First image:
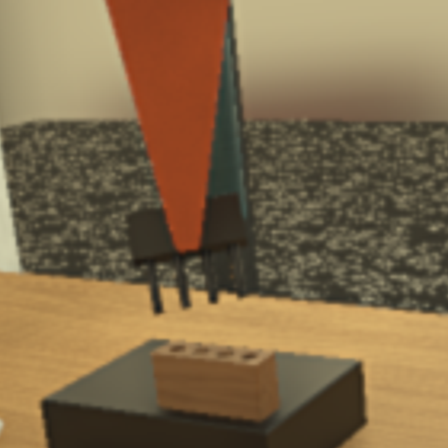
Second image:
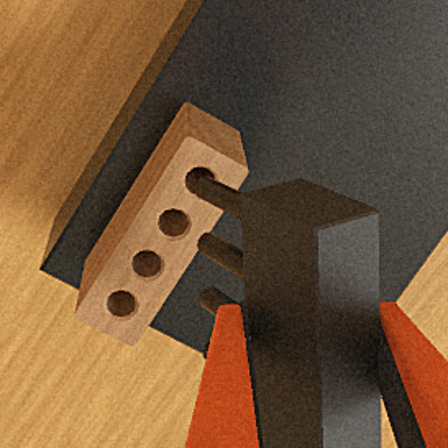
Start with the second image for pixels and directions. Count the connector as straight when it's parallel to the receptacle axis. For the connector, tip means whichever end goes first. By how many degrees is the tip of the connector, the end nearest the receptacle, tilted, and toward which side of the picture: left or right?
29° to the left

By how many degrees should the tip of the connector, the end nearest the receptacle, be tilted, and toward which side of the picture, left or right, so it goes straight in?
29° to the right

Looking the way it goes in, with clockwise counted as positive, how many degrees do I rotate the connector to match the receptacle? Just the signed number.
+32

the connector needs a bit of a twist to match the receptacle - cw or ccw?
cw

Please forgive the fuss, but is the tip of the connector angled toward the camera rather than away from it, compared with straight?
No

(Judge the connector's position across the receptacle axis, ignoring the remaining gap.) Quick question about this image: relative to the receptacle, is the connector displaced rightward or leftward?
It's displaced rightward.

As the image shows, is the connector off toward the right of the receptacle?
Yes

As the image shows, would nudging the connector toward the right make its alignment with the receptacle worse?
Yes

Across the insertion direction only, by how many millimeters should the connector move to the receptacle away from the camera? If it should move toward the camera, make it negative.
+2.1 mm

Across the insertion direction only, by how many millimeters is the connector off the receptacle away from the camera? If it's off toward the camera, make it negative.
-2.1 mm
